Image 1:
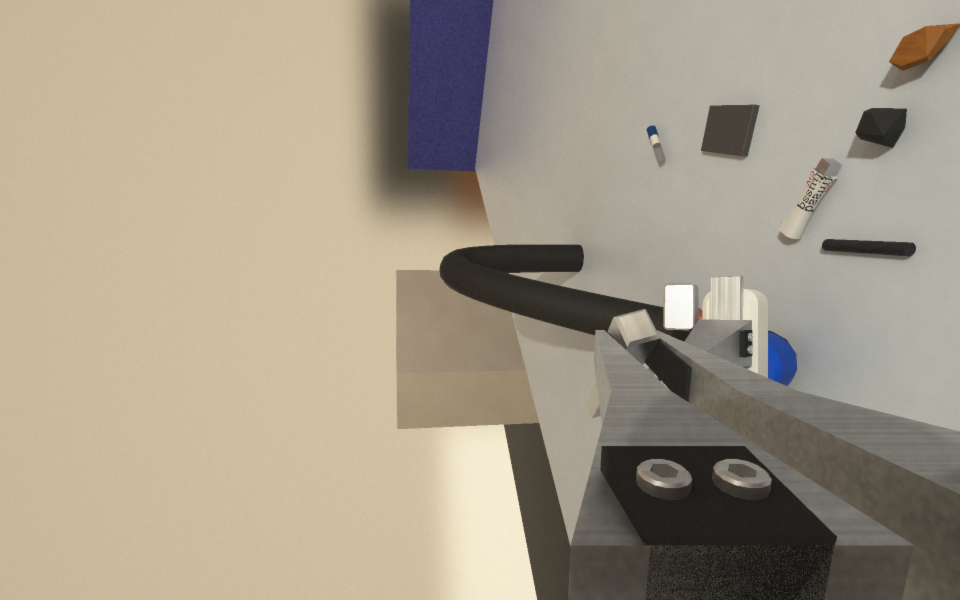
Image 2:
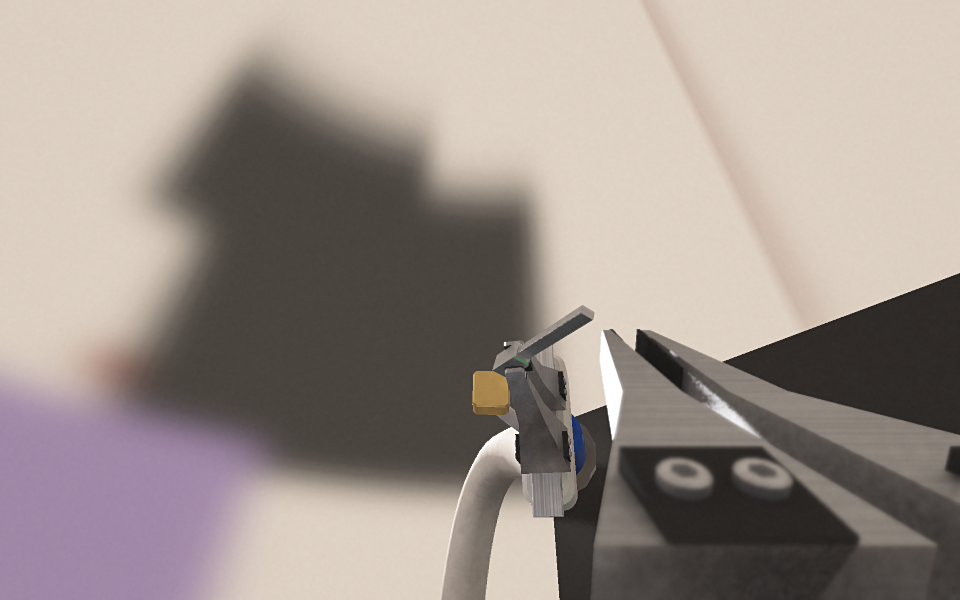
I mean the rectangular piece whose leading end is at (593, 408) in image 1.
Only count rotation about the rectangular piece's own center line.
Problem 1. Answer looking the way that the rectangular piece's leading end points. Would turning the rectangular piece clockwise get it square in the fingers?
Yes

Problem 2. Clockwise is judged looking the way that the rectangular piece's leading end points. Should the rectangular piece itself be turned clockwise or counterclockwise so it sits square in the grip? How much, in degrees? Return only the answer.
Clockwise, 15°

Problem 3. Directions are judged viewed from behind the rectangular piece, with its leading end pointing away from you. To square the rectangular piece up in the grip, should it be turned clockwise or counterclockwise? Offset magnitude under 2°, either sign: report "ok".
Clockwise

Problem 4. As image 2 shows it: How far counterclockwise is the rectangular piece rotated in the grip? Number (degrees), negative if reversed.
-15
